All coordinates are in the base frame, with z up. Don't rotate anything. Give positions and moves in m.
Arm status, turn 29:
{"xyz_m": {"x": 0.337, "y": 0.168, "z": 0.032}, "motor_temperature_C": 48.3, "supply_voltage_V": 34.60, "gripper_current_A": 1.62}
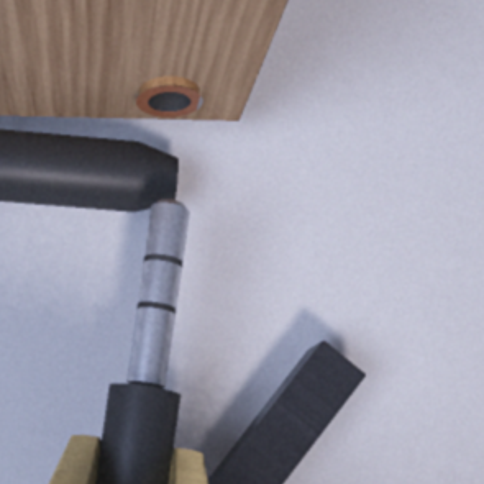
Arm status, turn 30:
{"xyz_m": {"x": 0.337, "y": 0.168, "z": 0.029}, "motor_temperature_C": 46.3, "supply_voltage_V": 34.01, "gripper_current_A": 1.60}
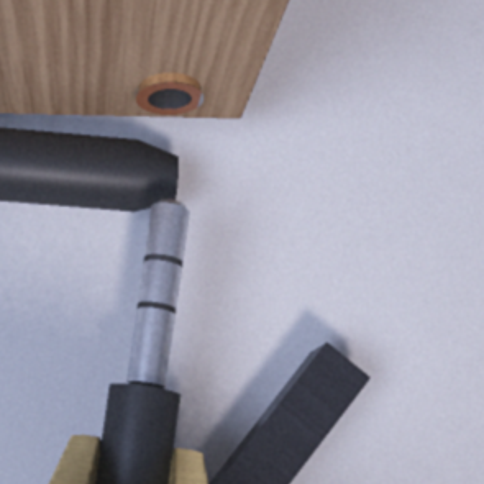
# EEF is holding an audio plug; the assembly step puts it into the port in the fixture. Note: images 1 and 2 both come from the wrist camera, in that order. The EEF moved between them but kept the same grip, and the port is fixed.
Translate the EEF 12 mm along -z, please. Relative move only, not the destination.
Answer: {"x": 0.000, "y": 0.000, "z": -0.012}
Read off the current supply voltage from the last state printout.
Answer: 34.01 V
